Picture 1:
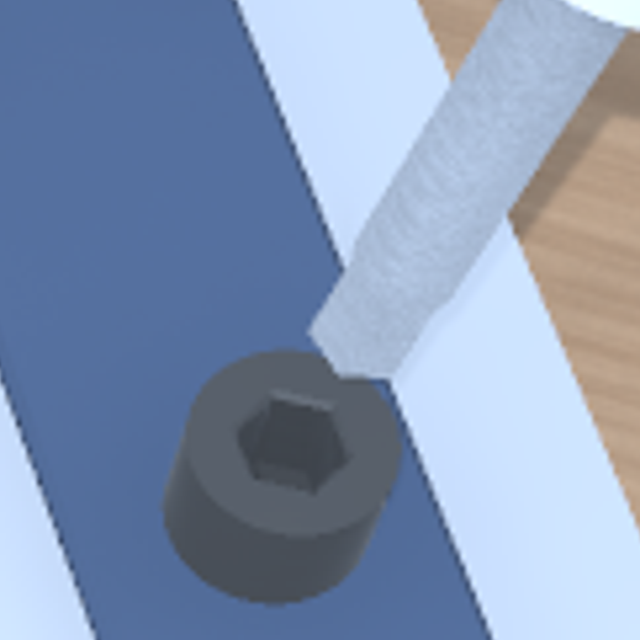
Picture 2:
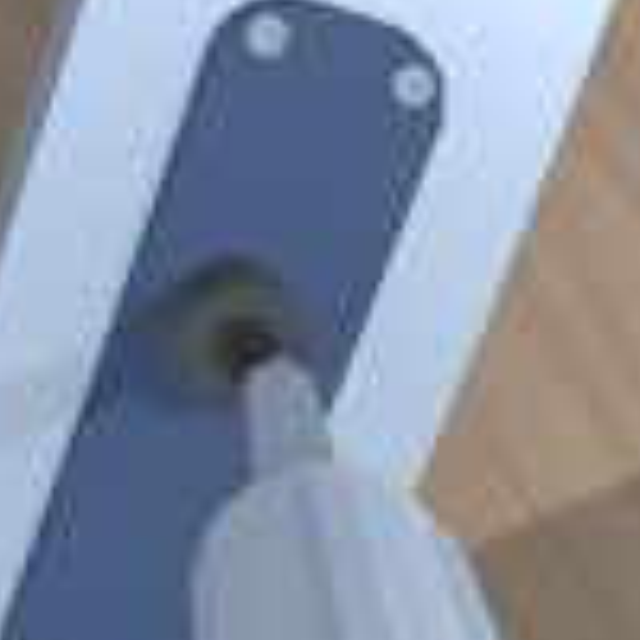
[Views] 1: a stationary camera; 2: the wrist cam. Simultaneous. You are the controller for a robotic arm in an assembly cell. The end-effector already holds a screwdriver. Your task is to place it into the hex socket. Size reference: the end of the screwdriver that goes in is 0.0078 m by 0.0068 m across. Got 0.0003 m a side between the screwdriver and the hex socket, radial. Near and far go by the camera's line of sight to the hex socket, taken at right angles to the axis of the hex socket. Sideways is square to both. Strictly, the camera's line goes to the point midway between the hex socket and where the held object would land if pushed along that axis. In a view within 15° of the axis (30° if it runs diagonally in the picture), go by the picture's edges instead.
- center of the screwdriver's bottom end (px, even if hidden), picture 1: (359, 339)
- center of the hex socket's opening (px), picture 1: (293, 442)
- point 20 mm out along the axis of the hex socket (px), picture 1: (347, 295)
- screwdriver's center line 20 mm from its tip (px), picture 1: (455, 187)
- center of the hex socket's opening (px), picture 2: (244, 352)
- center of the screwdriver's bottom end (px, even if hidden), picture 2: (278, 390)
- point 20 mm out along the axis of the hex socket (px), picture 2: (270, 420)
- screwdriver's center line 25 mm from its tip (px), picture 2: (296, 468)
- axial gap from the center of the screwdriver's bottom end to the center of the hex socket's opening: 19 mm
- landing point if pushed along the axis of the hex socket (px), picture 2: (253, 328)
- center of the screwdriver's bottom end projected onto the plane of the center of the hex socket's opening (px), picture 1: (307, 475)
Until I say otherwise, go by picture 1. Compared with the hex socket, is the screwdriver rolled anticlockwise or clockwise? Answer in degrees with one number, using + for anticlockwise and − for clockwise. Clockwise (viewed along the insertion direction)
14
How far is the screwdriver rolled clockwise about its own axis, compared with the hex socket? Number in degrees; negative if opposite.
-14
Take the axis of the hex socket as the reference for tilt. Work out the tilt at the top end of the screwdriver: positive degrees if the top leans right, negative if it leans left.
+7°
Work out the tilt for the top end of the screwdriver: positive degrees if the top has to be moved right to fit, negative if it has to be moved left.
-7°
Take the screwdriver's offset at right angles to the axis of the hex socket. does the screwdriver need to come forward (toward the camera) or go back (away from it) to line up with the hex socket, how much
back, 2 mm
